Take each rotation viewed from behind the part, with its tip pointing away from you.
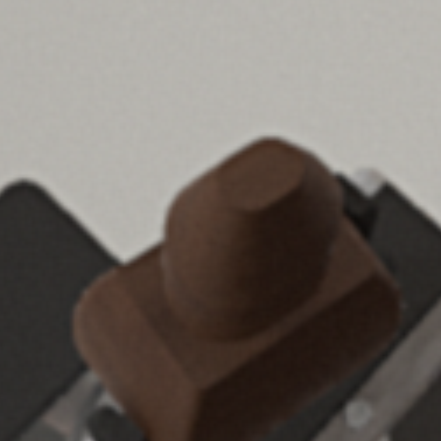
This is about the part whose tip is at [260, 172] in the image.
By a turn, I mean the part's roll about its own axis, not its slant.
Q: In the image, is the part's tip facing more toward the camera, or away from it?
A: toward
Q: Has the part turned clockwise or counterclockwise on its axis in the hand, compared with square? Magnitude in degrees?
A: counterclockwise, 12 degrees
